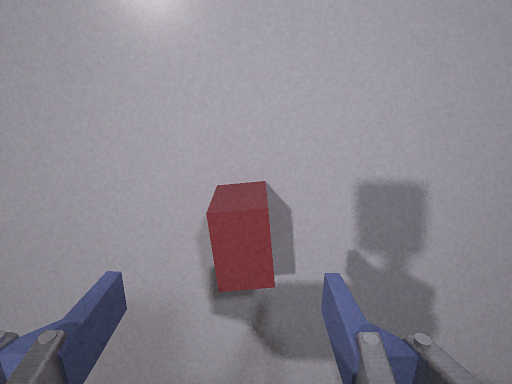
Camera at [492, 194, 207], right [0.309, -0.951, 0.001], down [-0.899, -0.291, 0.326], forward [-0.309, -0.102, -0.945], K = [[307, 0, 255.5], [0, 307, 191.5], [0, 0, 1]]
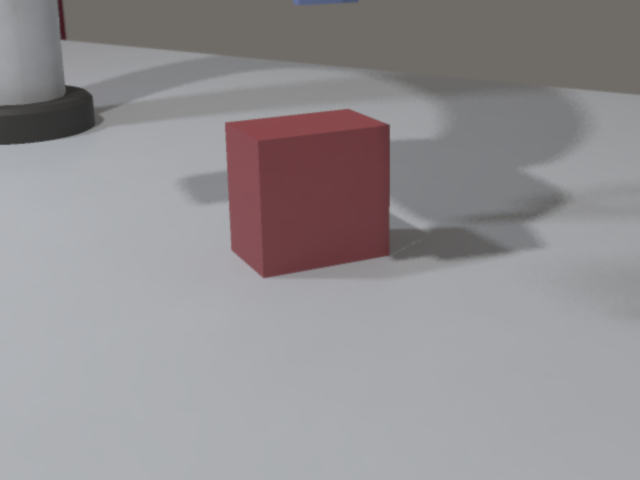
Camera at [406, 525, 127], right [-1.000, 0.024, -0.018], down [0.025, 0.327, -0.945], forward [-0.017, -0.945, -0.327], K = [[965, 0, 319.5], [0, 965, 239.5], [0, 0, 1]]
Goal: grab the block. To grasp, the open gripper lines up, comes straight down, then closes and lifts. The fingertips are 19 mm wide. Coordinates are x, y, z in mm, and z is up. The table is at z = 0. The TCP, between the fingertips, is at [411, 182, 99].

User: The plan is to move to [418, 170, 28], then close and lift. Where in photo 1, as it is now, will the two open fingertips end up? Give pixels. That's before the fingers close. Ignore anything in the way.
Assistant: [189, 216] and [320, 217]

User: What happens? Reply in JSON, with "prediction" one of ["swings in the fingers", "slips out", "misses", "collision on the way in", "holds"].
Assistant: {"prediction": "holds"}

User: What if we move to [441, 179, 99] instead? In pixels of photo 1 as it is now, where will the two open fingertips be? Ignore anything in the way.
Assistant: [146, 230] and [359, 232]

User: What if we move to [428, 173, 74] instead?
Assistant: [170, 233] and [342, 234]

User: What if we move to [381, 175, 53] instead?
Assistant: [158, 284] and [298, 285]

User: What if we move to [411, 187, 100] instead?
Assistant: [111, 288] and [311, 290]

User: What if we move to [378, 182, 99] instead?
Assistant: [111, 348] and [295, 349]

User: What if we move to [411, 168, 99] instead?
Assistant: [157, 299] and [353, 300]

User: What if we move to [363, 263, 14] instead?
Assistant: [46, 238] and [164, 239]

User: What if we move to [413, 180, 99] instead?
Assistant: [130, 287] and [329, 288]
